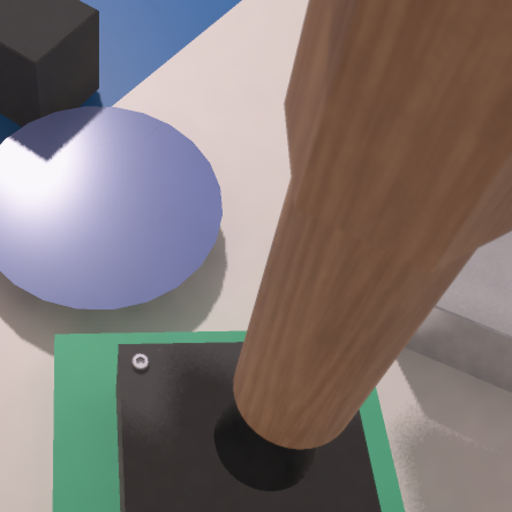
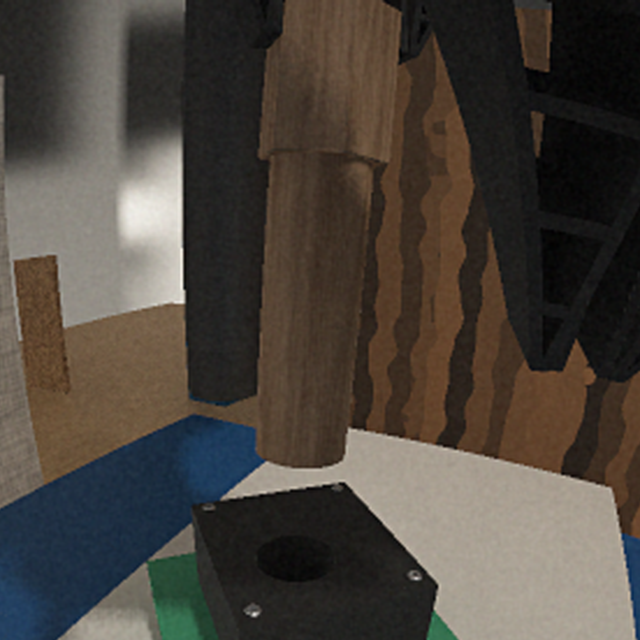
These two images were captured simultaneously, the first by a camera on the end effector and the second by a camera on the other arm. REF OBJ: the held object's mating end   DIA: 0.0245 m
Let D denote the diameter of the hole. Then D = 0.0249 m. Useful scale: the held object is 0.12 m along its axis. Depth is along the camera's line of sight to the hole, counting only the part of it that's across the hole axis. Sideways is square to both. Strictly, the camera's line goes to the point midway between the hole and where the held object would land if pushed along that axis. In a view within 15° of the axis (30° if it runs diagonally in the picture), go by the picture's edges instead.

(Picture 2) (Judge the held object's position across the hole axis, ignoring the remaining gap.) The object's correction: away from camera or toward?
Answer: Toward the camera.
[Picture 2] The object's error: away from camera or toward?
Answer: Away from the camera.
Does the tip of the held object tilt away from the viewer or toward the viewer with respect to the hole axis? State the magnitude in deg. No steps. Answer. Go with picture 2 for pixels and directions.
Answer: Toward, 1 degree
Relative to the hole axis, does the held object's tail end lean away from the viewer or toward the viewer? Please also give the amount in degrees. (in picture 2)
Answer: Away, 1 degree
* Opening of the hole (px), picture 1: (264, 439)
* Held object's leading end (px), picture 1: (293, 390)
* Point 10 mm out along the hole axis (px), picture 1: (272, 426)
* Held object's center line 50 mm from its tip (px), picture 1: (351, 270)
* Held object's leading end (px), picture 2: (300, 450)
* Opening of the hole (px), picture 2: (295, 557)
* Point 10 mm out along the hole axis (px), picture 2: (296, 529)
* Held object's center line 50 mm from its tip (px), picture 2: (314, 266)
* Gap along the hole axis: 35.2 mm
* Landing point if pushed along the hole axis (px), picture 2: (297, 556)
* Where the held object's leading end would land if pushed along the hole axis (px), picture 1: (261, 442)
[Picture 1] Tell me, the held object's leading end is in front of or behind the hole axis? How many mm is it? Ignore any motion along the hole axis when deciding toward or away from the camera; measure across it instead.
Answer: In front, 0.9 mm
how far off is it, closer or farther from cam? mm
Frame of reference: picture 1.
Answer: closer, 0.9 mm
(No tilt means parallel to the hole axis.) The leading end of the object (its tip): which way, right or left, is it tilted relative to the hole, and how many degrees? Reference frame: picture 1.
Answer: Right, 2°
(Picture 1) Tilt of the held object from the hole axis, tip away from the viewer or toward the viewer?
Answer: Away
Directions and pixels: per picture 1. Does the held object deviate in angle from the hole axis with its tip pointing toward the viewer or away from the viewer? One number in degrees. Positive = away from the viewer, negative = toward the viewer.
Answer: 2
